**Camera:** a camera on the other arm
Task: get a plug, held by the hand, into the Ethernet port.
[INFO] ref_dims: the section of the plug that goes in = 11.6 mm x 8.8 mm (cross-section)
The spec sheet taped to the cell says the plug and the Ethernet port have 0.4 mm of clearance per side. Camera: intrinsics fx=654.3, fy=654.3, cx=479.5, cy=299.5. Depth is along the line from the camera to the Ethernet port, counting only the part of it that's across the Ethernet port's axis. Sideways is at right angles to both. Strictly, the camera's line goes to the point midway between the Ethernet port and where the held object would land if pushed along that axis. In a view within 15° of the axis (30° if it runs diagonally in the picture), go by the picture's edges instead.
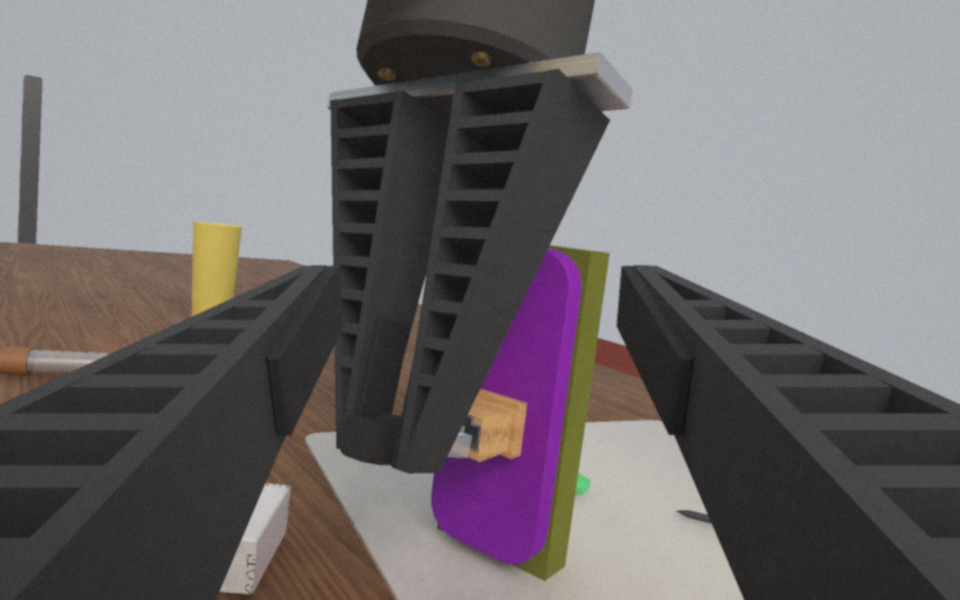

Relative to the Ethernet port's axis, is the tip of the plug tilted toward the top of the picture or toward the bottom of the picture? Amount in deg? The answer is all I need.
12° down
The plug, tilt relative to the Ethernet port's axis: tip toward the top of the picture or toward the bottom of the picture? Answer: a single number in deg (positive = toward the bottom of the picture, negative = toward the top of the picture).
+12
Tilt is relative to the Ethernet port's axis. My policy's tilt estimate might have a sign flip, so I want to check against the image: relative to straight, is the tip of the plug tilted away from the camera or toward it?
The tip is tilted away from the camera.
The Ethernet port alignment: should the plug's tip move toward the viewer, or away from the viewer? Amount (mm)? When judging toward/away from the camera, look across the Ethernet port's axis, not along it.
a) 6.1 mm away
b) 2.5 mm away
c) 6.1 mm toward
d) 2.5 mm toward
b
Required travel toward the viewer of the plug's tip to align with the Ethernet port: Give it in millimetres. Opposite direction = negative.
-2.5
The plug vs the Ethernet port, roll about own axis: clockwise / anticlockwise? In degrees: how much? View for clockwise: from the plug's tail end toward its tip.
4° anticlockwise
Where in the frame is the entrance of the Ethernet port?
(462, 433)
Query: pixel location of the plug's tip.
(455, 442)
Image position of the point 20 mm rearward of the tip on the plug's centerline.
(412, 440)
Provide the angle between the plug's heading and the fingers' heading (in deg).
90
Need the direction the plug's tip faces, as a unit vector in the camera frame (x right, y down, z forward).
[0.58, 0.20, 0.79]
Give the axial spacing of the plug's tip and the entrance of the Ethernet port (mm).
7.3
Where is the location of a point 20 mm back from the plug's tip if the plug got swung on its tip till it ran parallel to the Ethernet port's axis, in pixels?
(411, 456)
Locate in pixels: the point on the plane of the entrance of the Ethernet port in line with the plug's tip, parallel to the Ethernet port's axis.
(470, 437)
